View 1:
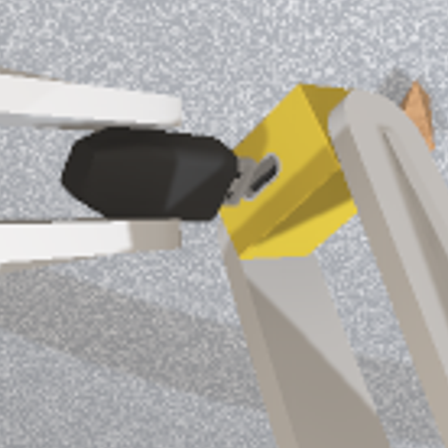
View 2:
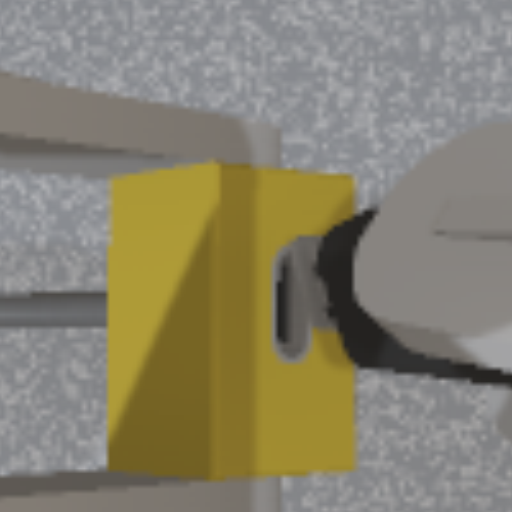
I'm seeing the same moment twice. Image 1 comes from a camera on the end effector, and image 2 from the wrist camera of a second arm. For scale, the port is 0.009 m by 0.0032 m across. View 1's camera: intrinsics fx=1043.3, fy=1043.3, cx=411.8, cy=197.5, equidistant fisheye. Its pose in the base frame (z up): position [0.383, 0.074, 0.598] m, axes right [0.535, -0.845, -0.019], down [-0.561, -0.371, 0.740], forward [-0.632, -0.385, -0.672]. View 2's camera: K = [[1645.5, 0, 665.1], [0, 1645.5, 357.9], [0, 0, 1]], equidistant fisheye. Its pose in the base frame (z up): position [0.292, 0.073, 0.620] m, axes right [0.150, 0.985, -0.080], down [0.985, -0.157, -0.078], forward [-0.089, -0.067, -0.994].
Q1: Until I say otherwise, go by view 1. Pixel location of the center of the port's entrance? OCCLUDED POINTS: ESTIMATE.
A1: [260, 177]
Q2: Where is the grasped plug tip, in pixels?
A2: [243, 182]
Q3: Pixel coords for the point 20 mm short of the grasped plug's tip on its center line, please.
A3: [147, 174]
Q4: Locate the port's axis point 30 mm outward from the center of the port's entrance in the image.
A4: [101, 174]
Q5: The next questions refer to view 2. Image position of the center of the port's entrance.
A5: [291, 303]
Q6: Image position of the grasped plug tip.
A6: [309, 282]
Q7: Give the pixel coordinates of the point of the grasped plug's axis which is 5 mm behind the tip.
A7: [348, 285]
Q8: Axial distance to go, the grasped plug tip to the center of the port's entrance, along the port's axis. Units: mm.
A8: 2 mm
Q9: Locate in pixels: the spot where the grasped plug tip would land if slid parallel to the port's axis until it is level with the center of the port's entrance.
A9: [293, 283]
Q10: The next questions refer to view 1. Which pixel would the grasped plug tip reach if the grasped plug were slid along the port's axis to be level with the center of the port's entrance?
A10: [253, 182]
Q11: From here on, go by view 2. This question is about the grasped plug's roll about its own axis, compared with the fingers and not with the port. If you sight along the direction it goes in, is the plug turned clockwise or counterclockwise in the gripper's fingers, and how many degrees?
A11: Clockwise, 31 degrees
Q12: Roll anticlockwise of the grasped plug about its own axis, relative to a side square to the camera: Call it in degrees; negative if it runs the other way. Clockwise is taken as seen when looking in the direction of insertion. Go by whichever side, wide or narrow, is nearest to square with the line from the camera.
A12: 27
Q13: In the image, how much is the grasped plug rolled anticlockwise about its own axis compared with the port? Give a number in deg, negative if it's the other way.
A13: 26
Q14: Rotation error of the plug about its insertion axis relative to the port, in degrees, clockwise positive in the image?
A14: -26
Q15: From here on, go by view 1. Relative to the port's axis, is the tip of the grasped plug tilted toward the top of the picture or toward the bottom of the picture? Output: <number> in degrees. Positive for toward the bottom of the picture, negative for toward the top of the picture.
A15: 3
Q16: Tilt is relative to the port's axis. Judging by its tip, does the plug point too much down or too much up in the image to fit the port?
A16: down
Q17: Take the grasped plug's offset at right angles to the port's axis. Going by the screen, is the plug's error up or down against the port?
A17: The error is down on the screen.
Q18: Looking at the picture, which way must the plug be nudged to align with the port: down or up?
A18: Up
